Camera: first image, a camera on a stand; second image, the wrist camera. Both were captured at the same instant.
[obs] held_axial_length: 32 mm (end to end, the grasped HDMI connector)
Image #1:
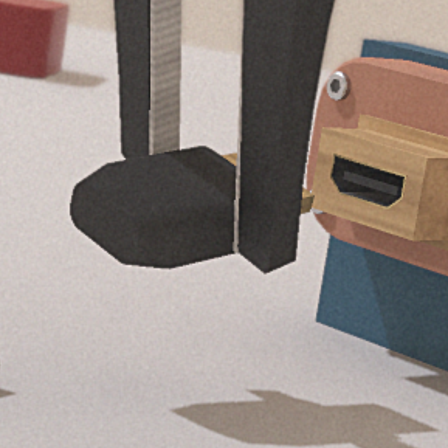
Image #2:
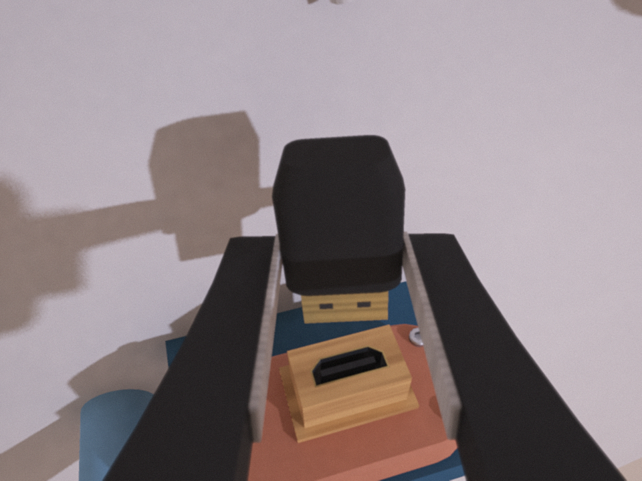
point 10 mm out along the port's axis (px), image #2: (349, 339)
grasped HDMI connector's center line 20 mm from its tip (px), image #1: (174, 208)
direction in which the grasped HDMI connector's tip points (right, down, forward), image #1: [0.68, -0.19, 0.70]
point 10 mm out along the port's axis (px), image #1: (320, 182)
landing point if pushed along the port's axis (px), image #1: (370, 186)

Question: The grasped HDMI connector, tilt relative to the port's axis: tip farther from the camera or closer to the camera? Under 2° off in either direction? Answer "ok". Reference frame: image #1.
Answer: ok
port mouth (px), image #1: (366, 183)
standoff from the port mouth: 18.9 mm
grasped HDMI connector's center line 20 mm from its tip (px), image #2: (340, 222)
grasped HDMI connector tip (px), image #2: (345, 312)

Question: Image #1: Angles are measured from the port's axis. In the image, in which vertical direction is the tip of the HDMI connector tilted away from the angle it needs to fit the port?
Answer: Up

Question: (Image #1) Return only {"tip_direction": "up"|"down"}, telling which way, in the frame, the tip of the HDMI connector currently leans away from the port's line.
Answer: {"tip_direction": "up"}
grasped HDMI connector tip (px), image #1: (280, 185)

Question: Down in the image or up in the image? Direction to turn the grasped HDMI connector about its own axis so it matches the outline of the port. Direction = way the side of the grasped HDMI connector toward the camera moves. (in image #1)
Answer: up

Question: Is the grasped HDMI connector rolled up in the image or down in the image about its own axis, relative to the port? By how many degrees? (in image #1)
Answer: 15° down
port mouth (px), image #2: (348, 364)

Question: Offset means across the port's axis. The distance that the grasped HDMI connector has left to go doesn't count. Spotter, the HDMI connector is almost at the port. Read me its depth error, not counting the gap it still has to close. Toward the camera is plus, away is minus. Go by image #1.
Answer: +0.7 mm

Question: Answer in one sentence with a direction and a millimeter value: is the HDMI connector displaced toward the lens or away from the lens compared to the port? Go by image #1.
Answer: It is displaced 0.7 mm toward the lens.
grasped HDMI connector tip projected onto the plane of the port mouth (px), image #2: (343, 363)

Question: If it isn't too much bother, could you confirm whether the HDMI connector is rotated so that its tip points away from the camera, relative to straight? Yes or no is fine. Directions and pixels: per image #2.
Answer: No

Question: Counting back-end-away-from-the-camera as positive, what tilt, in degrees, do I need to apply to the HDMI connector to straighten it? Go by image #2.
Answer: -9 degrees
